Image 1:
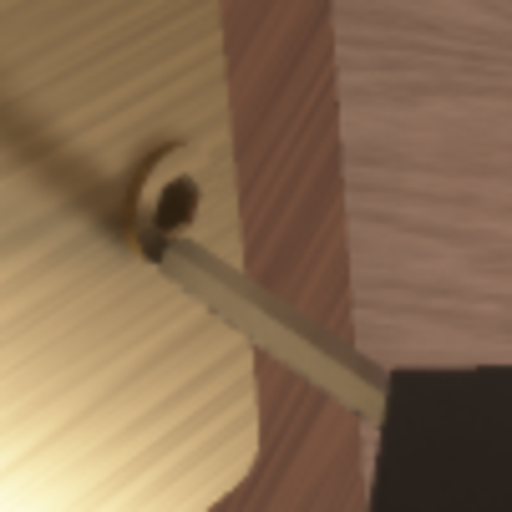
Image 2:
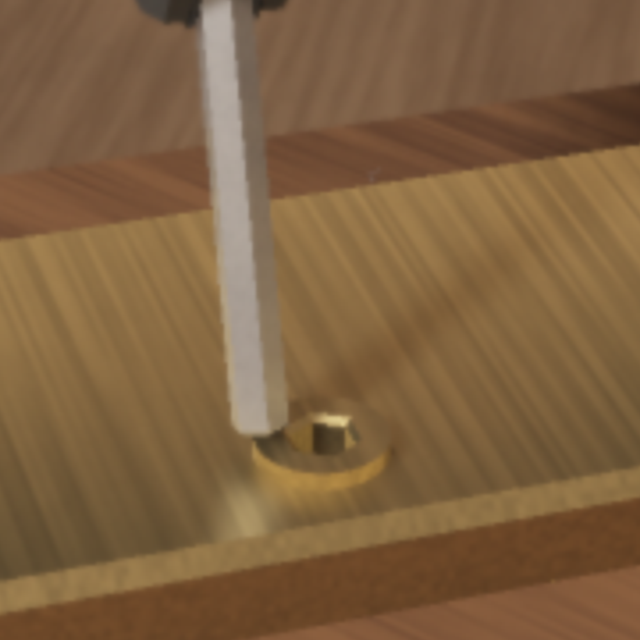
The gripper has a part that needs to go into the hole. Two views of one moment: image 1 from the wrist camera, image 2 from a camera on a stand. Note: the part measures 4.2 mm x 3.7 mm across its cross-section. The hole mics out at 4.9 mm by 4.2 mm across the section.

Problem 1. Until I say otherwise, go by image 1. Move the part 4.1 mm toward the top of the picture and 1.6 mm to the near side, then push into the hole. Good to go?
Not yet. Swing the part's rear end 10 degrees toward the top of the picture and 12 degrees to the far side, pivoting on its tip. Then make that move, and guide it straight in.
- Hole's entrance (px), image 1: (177, 206)
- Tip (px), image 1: (178, 259)
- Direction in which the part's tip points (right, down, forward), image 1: [-0.63, -0.35, 0.69]
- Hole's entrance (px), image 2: (322, 434)
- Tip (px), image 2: (260, 427)
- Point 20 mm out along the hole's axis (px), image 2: (323, 194)
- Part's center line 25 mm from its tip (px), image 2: (230, 91)
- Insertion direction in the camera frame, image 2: [-0.02, 0.89, 0.46]
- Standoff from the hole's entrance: 0.6 mm
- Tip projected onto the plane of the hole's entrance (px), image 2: (260, 435)
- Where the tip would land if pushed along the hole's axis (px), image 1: (172, 257)
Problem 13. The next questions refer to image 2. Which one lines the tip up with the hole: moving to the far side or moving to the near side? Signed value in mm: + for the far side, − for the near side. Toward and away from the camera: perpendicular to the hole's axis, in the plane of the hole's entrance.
0.0
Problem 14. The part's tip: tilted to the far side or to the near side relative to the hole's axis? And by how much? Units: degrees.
Near side, 15 degrees
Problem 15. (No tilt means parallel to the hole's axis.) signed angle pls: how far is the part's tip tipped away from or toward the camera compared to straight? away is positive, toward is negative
-15°
